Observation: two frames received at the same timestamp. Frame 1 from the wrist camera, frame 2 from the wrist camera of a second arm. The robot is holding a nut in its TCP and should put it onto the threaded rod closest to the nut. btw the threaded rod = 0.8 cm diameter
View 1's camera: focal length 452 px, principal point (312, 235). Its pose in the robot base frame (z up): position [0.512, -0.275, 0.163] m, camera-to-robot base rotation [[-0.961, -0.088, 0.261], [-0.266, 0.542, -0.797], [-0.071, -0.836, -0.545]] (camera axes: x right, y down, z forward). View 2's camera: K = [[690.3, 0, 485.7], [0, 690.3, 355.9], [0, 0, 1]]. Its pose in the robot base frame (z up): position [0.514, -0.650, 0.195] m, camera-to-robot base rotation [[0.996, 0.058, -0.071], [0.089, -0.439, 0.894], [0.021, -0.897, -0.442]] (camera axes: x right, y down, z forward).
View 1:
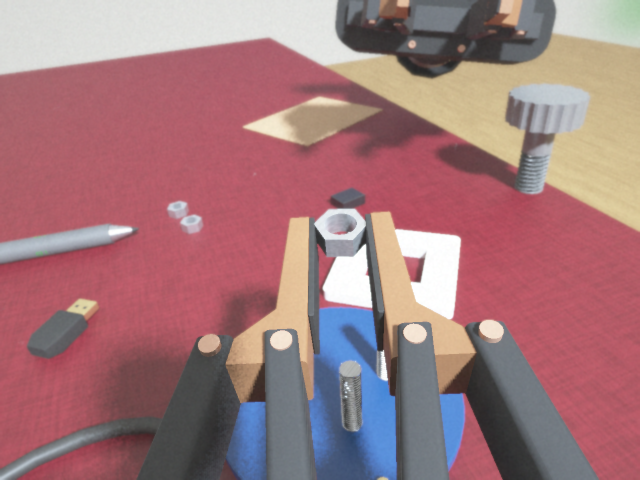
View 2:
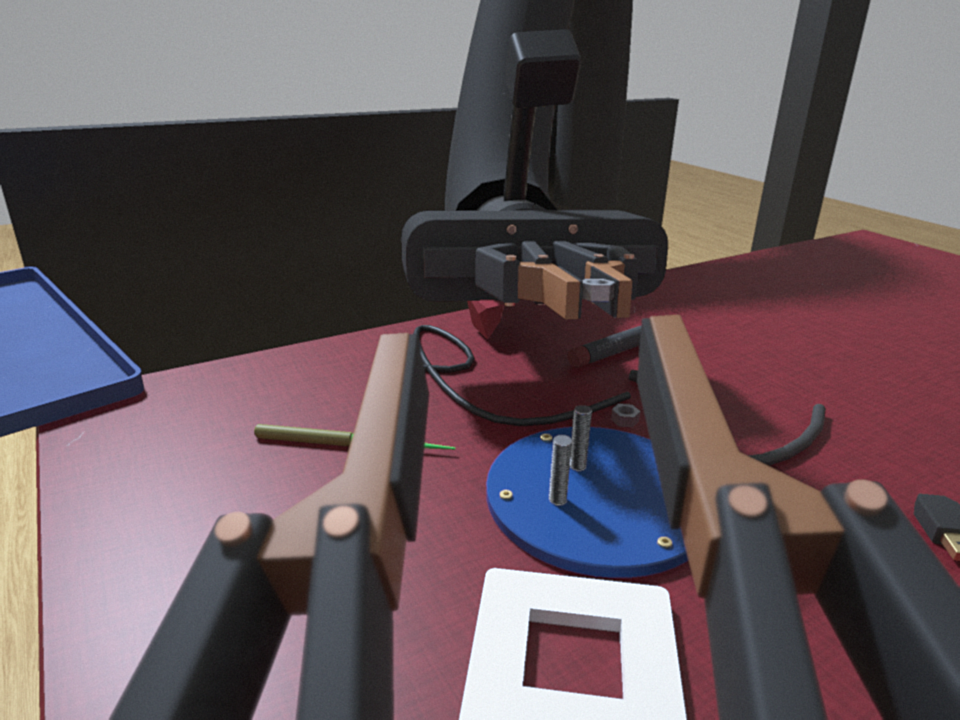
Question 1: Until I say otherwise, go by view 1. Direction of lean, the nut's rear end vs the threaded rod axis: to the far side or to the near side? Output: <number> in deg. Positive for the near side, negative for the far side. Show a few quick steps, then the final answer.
If it were straight, the nut would be seen about 56° from end-on
It's seen about 47° from end-on
Its rear end leans 56 - 47 = 9° to the near side, so its lower end points to the far side
Answer: 9
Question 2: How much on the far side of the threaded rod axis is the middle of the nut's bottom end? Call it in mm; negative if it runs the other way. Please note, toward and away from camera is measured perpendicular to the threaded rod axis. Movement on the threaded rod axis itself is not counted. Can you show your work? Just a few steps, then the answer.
View 1: lower end at (341, 242), threaded rod at (350, 368)
View 2: lower end at (596, 298), threaded rod at (583, 409)
Let g be the gap along the axis, d the offset away from view 1's camera, and s the offset to the right in view 1
s ≈ -1.1 mm
In view 1 it looks 34.6 mm out along the axis: 0.65 g + 0.76 d = 34.6
In view 2 it looks 46.6 mm out along the axis: 0.87 g - 0.48 d - 0.16 s = 46.6
Solving: g = 53.3 mm, d = -0.1 mm
Answer: -0.1
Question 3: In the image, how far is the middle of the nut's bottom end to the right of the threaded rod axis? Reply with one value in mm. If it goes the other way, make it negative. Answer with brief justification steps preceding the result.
Lower end at (341, 242), threaded rod at (350, 368)
Gap along the axis ≈ 53.6 mm
Pushed straight on, it lands at (347, 368)
Its miss has a component of 3.2 px left
Scale that way ≈ 2.87 px/mm
Offset = 3.2 / 2.87 = 1.1 mm
Answer: -1.1
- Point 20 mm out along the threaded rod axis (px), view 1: (348, 327)
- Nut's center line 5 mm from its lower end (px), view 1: (340, 228)
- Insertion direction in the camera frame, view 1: [0.07, 0.84, 0.54]
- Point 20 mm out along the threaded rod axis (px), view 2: (586, 369)
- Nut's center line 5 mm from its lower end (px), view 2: (597, 286)
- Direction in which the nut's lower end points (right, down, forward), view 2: [-0.01, 0.95, 0.30]
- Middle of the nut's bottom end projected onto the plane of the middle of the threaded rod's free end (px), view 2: (585, 409)
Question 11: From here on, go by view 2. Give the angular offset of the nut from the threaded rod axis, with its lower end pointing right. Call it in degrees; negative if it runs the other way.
2
